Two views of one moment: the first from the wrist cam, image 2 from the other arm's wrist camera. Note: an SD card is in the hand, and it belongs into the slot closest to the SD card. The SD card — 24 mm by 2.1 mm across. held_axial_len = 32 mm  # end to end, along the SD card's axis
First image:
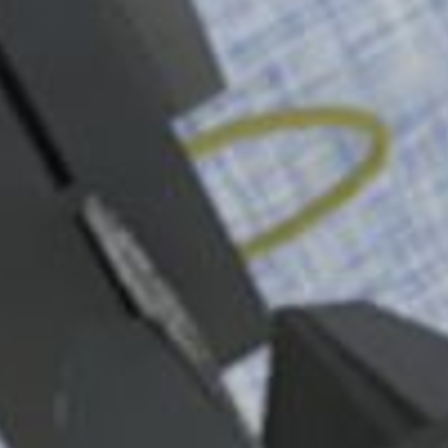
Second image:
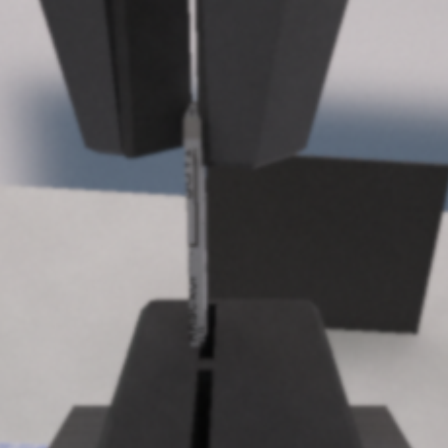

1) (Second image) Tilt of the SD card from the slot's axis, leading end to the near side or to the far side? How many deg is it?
0 degrees
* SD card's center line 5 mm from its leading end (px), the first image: (151, 302)
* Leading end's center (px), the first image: (139, 285)

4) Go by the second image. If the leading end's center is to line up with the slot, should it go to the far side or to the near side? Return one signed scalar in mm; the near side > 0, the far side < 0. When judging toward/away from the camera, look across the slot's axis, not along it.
-2

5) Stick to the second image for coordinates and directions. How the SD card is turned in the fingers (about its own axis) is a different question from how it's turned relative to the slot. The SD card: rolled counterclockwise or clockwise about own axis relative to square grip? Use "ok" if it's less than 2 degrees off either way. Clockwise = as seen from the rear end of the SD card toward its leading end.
Counterclockwise
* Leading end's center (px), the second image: (199, 317)
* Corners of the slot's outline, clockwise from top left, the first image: (71, 217), (91, 205), (184, 372), (165, 383)
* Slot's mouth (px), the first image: (130, 297)
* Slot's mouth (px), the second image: (208, 329)
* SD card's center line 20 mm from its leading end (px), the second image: (196, 194)
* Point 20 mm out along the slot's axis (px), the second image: (206, 211)

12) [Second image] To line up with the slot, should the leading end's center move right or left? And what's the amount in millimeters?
Right, 1 mm

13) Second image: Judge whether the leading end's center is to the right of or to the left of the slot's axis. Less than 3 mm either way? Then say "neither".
neither
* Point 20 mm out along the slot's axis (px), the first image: (180, 372)
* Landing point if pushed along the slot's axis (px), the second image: (199, 334)
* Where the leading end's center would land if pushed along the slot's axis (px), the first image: (132, 274)

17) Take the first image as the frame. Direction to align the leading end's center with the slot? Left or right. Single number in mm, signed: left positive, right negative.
0
